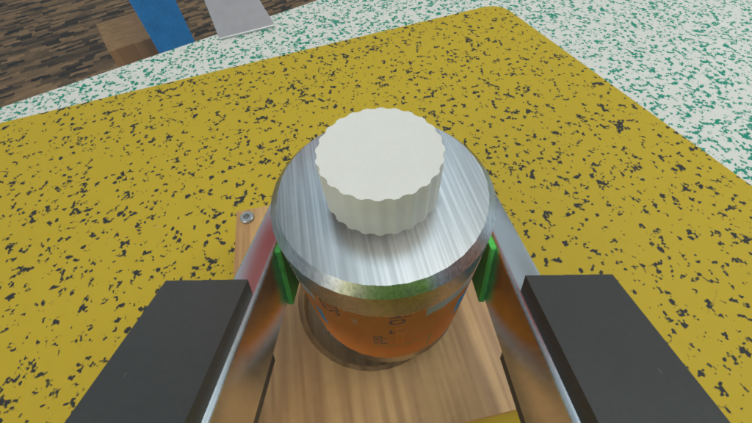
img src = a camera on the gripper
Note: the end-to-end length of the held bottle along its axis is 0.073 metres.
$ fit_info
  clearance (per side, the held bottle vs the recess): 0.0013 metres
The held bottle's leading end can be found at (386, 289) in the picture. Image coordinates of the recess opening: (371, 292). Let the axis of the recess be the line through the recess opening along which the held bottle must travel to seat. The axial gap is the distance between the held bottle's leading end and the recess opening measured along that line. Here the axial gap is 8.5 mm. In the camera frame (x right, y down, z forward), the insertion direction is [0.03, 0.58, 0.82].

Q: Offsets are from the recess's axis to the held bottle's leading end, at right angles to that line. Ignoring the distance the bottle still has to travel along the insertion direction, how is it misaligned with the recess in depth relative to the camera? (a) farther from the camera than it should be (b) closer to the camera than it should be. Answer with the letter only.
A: b

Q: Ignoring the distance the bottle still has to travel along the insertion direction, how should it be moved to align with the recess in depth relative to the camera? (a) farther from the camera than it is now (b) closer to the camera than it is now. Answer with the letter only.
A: a

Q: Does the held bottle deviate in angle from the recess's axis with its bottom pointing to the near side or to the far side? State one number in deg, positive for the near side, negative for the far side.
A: 0

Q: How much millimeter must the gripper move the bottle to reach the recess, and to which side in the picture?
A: 6 mm to the left

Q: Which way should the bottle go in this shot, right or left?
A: It should go left.
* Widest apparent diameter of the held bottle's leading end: 128 px
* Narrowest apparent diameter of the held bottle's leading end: 121 px
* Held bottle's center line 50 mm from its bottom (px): (382, 214)
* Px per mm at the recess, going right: 2.5
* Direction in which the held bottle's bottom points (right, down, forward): [0.05, 0.57, 0.82]
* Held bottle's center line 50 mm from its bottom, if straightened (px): (385, 214)
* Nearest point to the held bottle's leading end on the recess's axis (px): (370, 283)
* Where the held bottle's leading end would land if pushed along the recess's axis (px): (386, 297)
